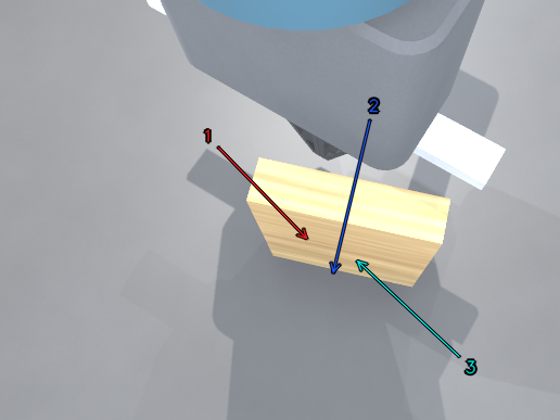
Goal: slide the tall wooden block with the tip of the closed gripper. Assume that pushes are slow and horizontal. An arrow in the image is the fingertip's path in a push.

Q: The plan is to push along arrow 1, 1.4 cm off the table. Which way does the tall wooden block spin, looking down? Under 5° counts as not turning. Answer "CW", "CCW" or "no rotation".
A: CCW
